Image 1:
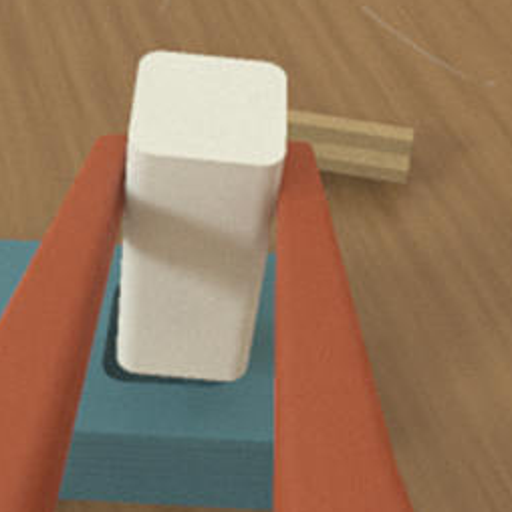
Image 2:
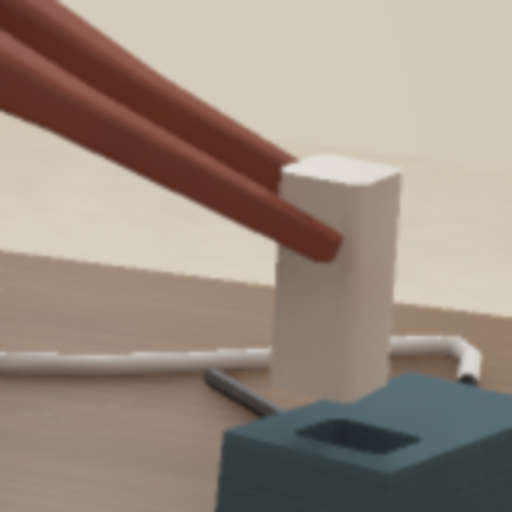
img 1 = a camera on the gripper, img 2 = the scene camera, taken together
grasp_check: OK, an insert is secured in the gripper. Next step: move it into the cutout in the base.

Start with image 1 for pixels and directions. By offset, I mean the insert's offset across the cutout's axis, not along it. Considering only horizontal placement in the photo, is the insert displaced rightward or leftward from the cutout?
It's displaced rightward.
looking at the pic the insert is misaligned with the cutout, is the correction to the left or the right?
to the left
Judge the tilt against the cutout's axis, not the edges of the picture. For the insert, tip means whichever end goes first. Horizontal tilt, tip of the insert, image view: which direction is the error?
Left
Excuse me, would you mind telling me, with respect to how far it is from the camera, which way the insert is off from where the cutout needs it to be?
Too near the camera
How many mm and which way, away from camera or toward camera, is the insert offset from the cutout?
6.3 mm toward the camera.
